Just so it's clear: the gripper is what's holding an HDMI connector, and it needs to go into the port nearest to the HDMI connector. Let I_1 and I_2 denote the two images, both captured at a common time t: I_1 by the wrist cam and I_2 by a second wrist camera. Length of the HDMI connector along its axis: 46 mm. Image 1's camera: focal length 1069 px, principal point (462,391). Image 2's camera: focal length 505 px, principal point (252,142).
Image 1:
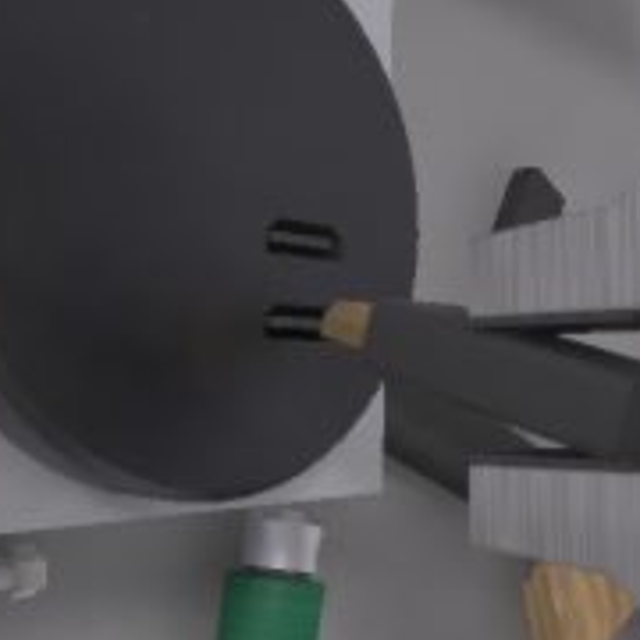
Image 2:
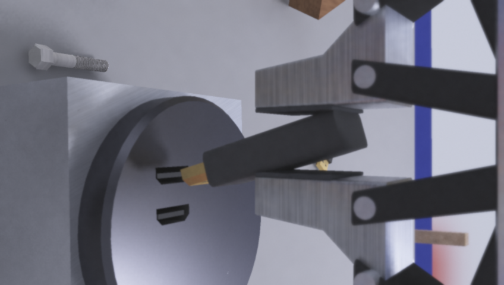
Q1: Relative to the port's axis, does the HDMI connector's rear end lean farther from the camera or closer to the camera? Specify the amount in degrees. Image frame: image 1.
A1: Closer, 1°

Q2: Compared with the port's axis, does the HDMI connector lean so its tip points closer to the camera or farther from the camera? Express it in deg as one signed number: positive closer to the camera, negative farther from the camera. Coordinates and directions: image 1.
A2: -1

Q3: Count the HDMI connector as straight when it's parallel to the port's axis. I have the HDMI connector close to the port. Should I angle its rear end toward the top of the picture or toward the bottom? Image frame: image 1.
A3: Top

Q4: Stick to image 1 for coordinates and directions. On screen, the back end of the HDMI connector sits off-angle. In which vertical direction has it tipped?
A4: Down

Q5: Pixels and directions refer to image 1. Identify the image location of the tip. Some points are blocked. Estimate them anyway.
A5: (360,319)

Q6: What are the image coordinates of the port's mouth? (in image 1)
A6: (304,322)

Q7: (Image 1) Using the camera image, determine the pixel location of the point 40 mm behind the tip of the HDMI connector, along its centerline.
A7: (618,405)

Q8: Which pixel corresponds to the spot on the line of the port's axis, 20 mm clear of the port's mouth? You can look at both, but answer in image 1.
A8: (416,320)

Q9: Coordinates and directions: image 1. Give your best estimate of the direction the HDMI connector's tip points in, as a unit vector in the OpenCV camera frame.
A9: [-0.76, -0.27, 0.59]

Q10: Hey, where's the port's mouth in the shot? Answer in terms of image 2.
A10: (172,175)

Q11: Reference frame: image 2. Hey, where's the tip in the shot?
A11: (197,176)

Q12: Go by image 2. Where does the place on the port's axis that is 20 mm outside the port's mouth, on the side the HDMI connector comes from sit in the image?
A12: (231,175)

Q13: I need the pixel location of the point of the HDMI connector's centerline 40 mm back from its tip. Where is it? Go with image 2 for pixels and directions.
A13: (329,135)

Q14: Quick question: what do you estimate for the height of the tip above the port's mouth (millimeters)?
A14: 9.6 mm

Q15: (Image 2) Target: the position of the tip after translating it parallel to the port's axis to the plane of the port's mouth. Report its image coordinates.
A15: (170,176)

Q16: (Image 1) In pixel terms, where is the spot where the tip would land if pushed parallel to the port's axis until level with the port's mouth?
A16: (309,320)
